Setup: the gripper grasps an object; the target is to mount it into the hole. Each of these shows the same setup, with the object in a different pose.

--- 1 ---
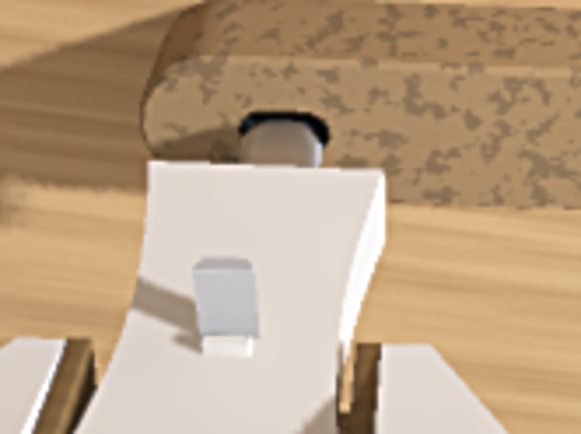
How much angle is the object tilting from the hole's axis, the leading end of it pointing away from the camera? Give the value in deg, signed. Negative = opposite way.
0
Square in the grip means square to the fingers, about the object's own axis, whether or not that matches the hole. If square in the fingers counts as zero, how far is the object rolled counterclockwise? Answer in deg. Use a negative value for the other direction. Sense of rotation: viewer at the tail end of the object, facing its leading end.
0
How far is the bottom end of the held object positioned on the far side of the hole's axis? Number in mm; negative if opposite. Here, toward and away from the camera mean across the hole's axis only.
0
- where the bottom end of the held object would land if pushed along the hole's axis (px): [284, 130]

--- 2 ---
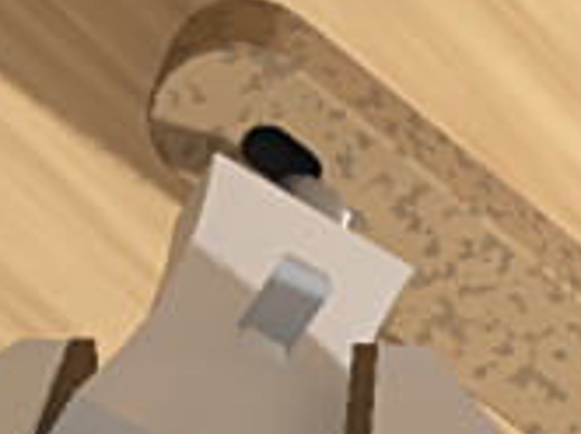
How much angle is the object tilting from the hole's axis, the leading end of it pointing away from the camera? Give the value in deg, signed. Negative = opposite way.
3
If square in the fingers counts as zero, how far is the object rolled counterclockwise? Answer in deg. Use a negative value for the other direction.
-30
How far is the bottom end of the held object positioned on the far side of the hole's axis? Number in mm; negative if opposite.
3
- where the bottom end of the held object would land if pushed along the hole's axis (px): [315, 189]

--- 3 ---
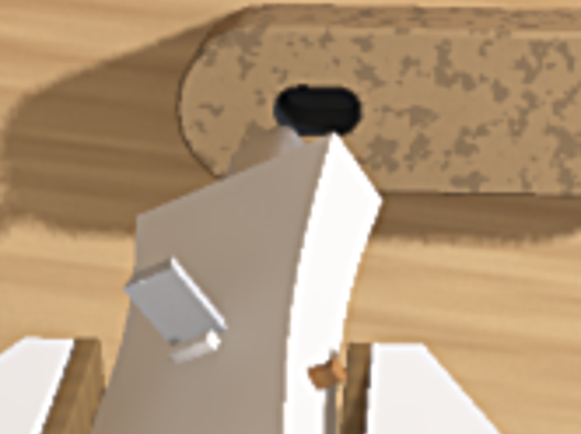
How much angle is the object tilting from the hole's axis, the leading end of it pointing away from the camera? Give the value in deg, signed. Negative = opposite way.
-18
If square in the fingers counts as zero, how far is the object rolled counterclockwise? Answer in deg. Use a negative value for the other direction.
29
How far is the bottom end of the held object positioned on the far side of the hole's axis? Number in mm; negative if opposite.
3
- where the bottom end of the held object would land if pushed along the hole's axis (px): [276, 129]

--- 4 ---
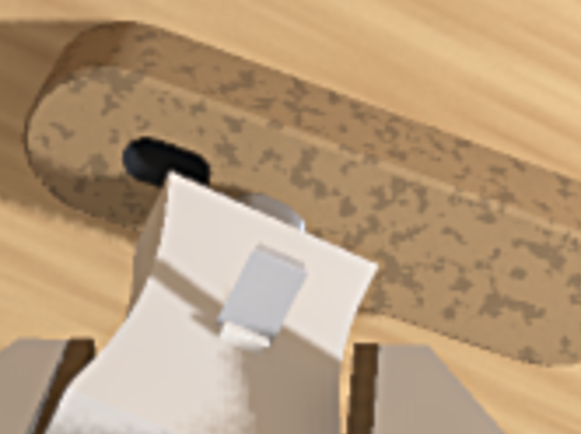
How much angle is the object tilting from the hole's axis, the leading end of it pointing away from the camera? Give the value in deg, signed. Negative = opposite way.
8
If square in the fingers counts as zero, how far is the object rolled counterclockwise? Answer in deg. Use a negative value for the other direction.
-25
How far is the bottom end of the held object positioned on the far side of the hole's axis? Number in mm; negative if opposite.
2
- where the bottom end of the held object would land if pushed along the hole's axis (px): [270, 206]

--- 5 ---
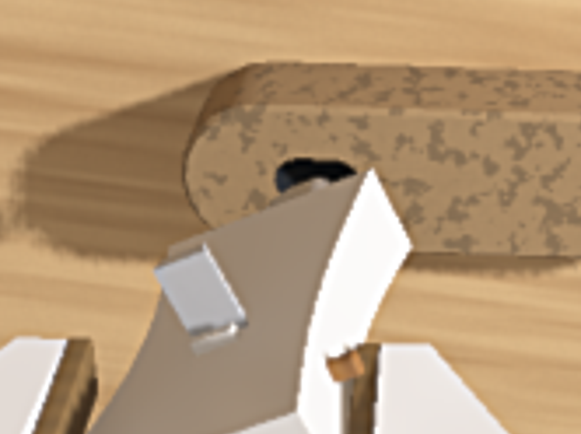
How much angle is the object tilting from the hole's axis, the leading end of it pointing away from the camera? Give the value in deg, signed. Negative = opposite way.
3
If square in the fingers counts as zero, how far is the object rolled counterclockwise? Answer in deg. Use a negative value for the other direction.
26
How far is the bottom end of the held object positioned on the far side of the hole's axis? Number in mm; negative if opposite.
-3
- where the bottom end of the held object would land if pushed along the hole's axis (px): [316, 158]
